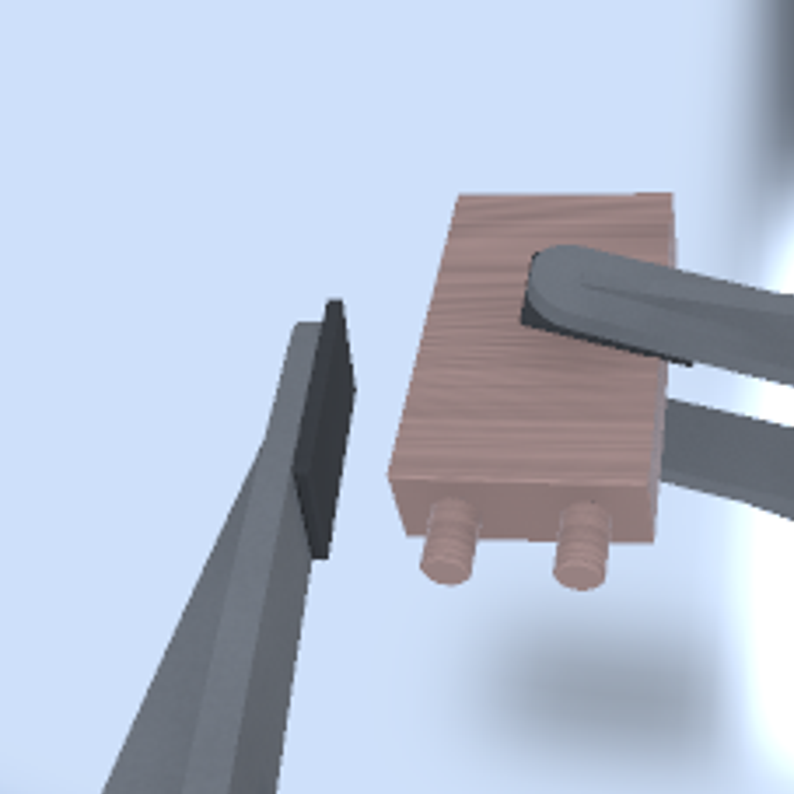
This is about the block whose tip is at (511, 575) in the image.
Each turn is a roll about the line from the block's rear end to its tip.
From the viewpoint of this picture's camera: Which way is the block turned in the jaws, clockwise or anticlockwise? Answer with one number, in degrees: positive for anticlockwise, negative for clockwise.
19
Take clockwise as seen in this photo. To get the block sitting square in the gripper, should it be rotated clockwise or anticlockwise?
clockwise
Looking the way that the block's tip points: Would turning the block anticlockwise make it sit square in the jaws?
yes
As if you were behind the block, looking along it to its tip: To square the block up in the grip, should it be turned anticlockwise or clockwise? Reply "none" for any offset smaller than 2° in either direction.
anticlockwise
